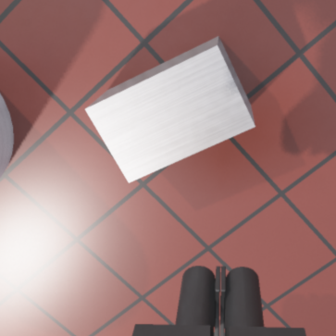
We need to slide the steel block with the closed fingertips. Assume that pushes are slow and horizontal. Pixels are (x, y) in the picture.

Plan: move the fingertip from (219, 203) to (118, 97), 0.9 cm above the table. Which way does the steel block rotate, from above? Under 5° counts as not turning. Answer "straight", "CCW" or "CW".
CW
